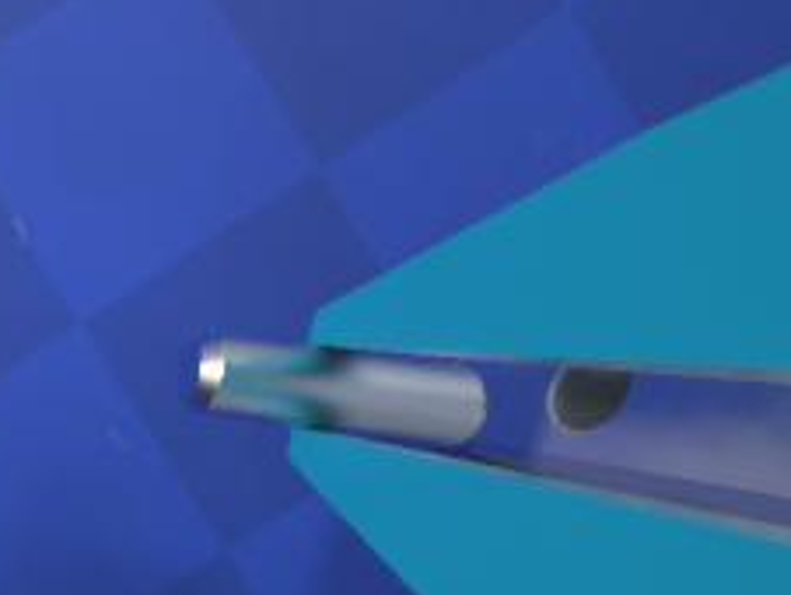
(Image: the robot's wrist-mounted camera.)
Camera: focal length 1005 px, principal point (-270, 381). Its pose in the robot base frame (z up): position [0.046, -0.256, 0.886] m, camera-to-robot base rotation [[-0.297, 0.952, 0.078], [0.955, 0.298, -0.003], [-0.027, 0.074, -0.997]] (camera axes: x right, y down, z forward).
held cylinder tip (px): (466, 409)
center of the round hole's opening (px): (587, 389)
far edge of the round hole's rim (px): (555, 380)
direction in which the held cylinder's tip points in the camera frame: [0.99, 0.14, -0.01]
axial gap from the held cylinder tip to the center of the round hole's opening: 17 mm
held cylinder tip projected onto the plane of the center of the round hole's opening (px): (578, 444)
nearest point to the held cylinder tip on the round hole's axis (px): (476, 354)
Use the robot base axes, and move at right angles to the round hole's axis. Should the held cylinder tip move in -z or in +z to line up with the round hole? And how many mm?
2 mm -z
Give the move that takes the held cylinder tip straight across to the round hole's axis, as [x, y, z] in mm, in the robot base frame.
[-8.2, 0.0, -1.9]
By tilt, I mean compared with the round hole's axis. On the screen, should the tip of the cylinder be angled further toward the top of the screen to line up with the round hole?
No
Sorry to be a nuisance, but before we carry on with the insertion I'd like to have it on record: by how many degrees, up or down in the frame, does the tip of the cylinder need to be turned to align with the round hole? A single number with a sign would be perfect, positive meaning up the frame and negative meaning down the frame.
-9.0°
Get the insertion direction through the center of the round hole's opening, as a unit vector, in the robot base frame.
[0.00, 1.00, 0.00]
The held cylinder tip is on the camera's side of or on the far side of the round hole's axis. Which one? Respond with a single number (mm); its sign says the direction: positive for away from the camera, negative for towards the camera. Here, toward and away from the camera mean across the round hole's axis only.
-3
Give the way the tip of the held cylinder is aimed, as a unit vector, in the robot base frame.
[-0.16, 0.99, 0.00]
